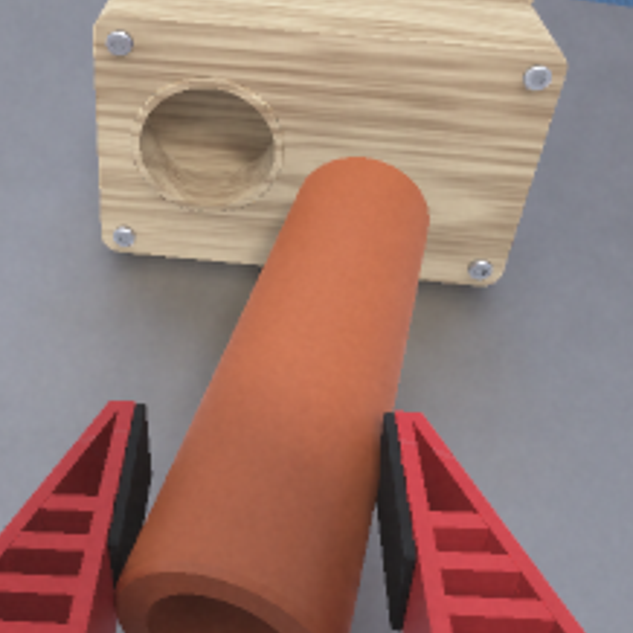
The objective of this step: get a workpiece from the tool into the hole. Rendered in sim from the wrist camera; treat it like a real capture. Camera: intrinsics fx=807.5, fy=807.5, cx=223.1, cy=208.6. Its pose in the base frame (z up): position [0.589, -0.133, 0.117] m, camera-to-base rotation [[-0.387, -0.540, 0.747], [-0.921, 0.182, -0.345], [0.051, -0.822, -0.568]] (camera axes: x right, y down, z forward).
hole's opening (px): (206, 149)
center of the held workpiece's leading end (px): (360, 215)
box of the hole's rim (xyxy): [140, 87, 275, 206]
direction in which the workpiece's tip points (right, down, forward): [0.31, -0.52, 0.80]
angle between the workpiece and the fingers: 14.4°
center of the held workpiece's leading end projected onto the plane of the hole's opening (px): (357, 176)
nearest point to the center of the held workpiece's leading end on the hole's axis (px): (199, 187)
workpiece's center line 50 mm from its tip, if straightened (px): (379, 414)

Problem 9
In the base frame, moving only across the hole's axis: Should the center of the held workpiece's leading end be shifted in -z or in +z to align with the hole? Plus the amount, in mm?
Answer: +z, 3.3 mm

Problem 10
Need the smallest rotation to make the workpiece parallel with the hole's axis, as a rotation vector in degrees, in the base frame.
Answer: [0, -1, 13]

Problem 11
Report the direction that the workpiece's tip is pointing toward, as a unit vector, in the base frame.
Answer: [0.76, -0.65, -0.01]

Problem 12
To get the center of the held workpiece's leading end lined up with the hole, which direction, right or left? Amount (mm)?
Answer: left, 31.5 mm

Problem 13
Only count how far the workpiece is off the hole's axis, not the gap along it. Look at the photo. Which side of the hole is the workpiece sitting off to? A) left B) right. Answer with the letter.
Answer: B

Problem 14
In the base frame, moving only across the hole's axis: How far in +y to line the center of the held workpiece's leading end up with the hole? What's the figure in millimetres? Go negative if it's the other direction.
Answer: 28.1

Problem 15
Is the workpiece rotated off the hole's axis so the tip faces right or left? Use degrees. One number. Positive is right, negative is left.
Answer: 12.9

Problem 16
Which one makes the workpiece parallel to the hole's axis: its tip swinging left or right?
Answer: left

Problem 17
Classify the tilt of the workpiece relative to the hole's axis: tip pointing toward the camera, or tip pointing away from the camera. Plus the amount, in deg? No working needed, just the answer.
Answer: away, 1.2°

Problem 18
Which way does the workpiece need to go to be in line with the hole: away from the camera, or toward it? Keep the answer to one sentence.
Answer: It needs to go toward the camera.

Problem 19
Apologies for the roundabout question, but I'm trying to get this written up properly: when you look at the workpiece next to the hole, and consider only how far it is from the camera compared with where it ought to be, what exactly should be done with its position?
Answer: Move it closer to the camera
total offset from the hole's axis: 31.9 mm
